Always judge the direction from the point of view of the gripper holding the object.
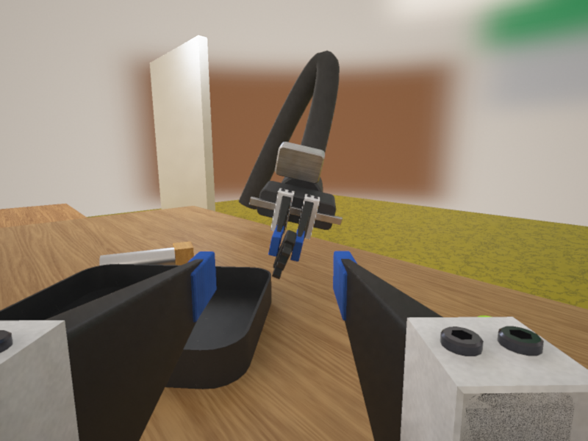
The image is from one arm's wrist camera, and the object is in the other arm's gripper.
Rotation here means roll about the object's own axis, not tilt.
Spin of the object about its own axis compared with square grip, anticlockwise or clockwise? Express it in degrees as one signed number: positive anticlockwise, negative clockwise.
+10
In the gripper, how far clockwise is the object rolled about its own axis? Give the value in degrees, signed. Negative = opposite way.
-10
